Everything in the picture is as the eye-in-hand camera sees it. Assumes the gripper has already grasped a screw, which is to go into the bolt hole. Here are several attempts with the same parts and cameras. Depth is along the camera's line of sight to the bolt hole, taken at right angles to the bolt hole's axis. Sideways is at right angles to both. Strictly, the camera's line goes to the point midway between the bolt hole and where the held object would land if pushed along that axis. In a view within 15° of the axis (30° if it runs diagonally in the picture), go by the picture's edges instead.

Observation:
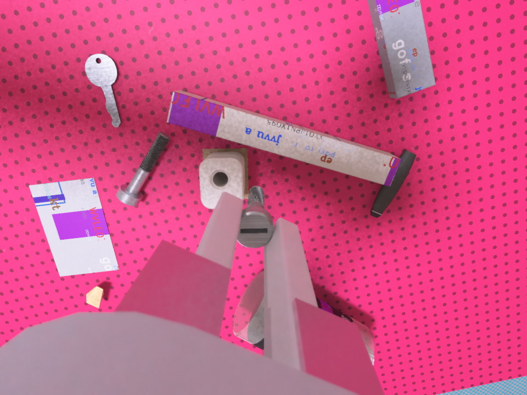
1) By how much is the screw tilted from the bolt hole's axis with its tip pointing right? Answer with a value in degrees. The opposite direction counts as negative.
+1

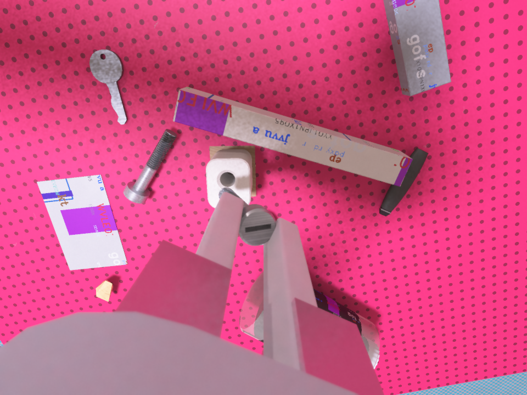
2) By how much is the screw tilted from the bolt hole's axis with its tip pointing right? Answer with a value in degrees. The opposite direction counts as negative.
-18

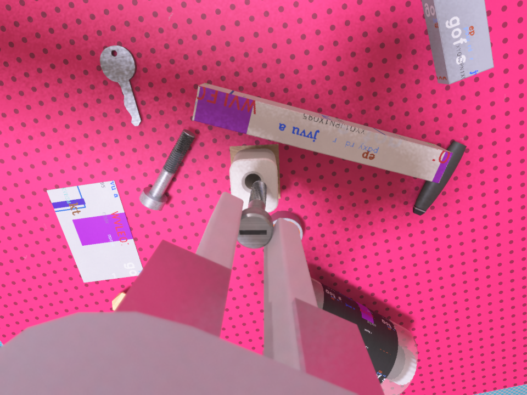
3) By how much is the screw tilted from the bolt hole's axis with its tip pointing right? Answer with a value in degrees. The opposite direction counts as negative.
+2
